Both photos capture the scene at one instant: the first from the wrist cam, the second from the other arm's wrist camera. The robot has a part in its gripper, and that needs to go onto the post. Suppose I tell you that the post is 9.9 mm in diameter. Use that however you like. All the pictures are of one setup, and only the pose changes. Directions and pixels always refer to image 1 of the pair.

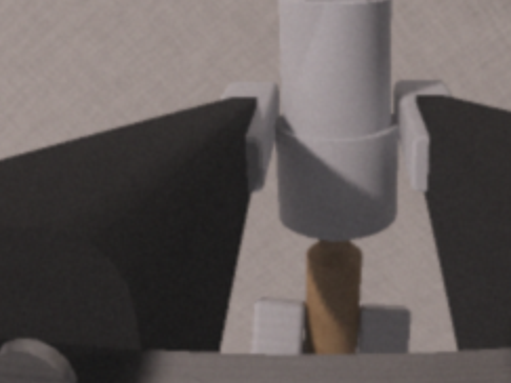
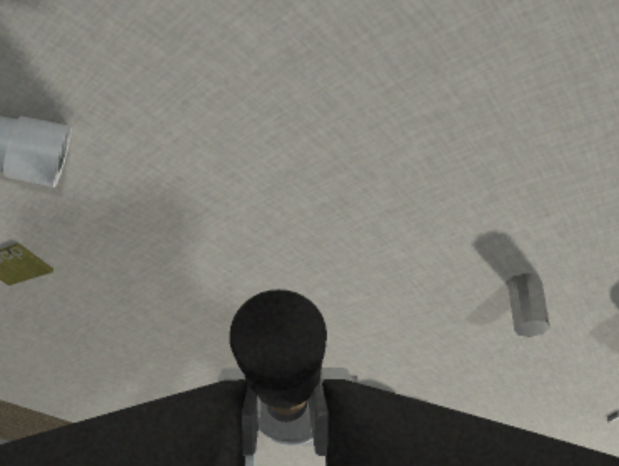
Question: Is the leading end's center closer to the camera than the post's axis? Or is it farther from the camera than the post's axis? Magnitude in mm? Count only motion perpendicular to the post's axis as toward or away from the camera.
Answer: Closer, 0.2 mm
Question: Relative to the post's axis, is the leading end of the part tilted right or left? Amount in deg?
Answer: Right, 2°

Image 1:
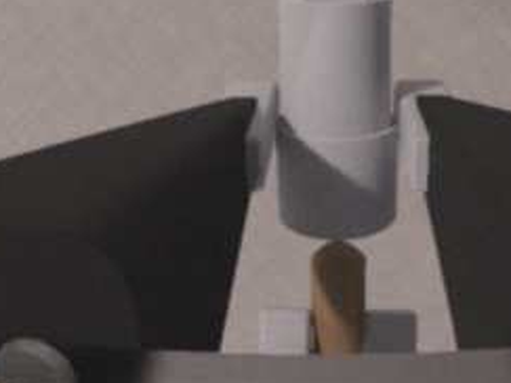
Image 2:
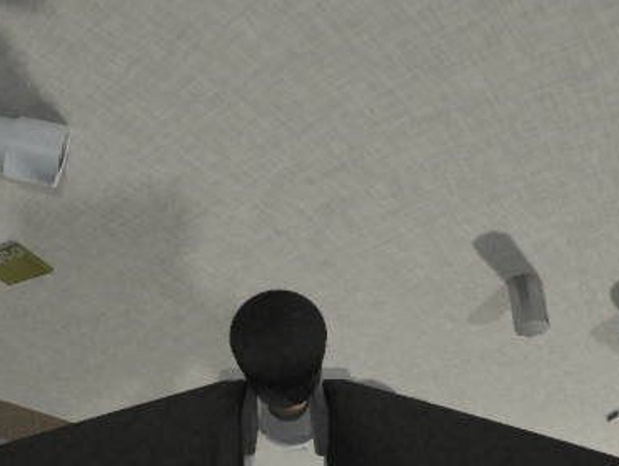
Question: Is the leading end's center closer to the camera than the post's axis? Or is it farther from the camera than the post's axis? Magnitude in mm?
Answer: 0.0 mm
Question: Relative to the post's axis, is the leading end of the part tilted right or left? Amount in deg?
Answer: 0°

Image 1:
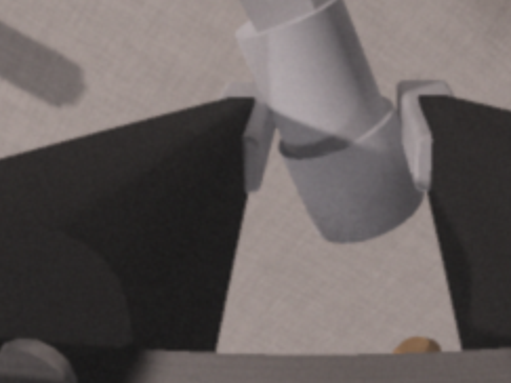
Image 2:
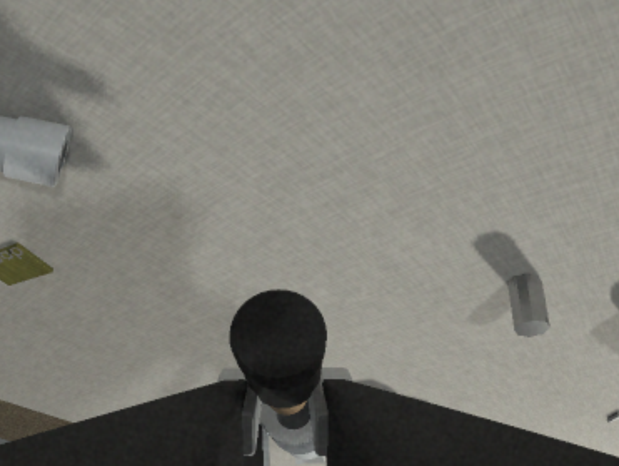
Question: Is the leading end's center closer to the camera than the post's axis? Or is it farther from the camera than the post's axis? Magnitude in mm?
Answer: Farther, 1.1 mm
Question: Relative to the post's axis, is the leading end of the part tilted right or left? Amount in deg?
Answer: Right, 6°
